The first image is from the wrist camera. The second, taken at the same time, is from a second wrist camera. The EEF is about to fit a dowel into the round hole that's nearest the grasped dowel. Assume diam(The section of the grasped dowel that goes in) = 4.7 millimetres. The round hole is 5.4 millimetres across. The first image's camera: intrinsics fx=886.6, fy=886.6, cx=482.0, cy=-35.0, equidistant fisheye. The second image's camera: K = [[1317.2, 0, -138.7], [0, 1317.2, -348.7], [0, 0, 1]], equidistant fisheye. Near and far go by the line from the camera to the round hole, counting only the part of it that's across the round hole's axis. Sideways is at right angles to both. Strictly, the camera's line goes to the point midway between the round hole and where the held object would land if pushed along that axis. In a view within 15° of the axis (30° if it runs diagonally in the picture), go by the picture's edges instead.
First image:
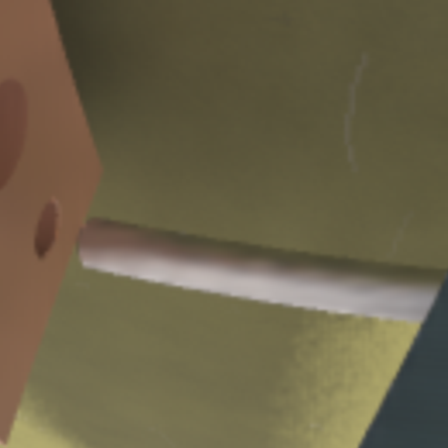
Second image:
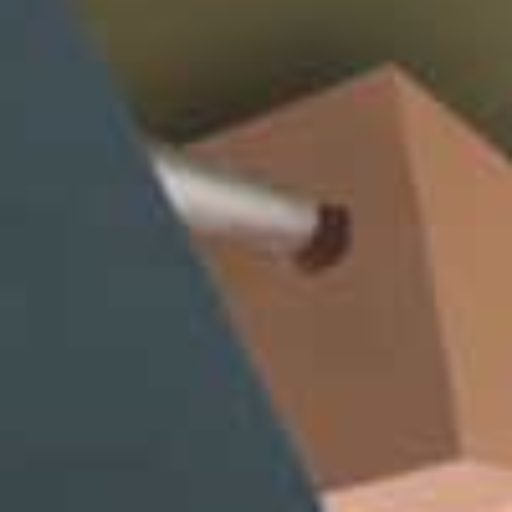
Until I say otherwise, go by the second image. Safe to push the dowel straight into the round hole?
Not yet. Swing the dowel's back end 7° up in the image and 7° closer to the camera, pivoting on its tip. Then push it straight in.
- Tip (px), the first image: (85, 240)
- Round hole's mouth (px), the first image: (48, 229)
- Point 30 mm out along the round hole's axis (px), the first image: (369, 306)
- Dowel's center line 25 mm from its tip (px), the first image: (353, 286)
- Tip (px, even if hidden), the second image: (296, 222)
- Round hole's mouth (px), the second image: (318, 235)
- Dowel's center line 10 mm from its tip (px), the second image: (205, 193)
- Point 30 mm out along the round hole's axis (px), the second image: (80, 105)
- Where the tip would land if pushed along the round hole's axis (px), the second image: (320, 234)
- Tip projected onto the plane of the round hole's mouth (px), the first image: (48, 230)
